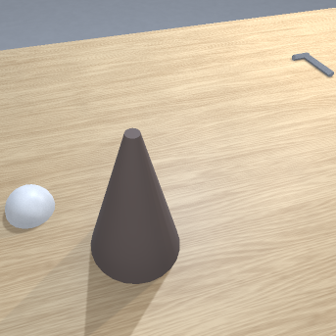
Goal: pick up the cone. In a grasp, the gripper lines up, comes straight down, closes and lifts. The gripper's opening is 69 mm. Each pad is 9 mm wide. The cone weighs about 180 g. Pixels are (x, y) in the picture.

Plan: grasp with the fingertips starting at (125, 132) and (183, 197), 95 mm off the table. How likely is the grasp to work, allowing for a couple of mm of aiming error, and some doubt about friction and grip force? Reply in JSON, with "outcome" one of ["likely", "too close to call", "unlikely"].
{"outcome": "too close to call"}
